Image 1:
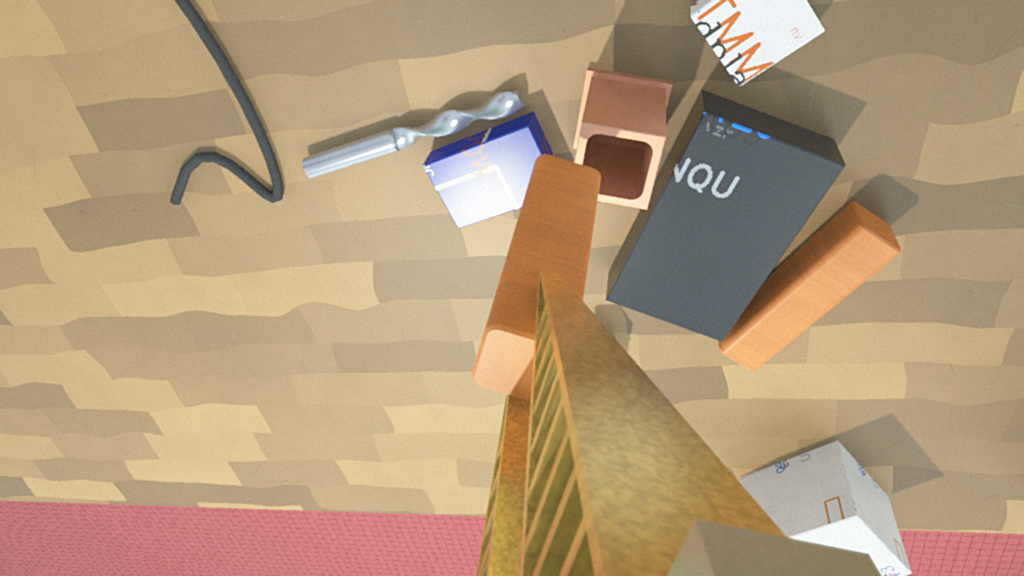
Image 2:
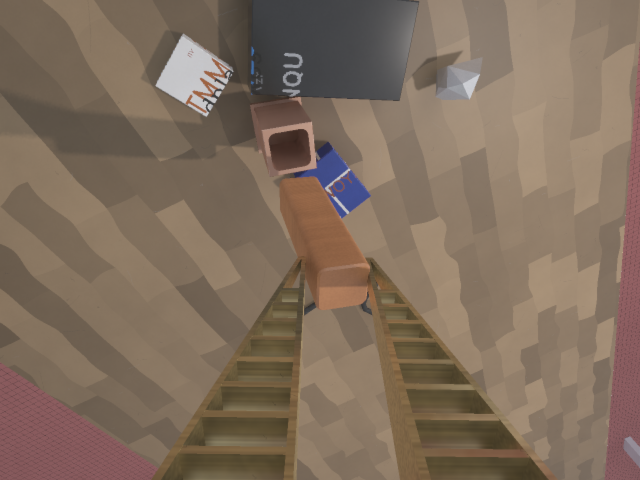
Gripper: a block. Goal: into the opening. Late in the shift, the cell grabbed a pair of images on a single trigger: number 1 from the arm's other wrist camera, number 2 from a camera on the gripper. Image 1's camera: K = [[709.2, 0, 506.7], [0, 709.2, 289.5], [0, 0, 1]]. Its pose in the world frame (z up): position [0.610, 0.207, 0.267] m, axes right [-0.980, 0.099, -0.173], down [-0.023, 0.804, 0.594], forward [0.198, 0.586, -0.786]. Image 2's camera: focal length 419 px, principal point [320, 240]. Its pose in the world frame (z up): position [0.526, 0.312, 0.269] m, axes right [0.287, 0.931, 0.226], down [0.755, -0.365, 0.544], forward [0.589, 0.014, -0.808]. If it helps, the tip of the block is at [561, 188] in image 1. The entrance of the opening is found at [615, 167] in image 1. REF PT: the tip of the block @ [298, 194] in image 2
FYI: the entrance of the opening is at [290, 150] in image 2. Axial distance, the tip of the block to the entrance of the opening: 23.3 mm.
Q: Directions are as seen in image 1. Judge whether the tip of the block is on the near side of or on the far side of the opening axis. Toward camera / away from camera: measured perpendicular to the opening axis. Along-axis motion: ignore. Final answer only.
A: Near side

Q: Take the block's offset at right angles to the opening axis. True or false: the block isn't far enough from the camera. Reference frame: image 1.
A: True

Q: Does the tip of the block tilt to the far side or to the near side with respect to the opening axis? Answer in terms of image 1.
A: Near side

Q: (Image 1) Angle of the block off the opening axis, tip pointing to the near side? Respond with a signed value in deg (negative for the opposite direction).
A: 2

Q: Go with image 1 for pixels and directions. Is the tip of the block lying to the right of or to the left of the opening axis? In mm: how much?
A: 16 mm left

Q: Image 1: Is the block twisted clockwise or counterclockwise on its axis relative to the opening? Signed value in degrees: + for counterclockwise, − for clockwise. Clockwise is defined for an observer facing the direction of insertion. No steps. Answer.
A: -8

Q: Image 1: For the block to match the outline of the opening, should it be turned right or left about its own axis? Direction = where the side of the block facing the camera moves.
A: Left
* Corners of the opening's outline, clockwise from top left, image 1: [588, 131], [655, 143], [640, 202], [577, 190]
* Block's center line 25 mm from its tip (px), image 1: [551, 232]
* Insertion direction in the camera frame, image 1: [0.17, -0.59, 0.79]
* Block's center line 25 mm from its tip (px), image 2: [309, 217]
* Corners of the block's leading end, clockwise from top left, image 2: [280, 179], [316, 177], [315, 208], [281, 211]
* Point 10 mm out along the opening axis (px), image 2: [293, 157]
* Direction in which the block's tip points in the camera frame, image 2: [-0.26, -0.54, 0.80]
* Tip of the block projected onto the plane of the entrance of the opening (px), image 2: [291, 176]
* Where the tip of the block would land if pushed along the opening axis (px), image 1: [569, 155]
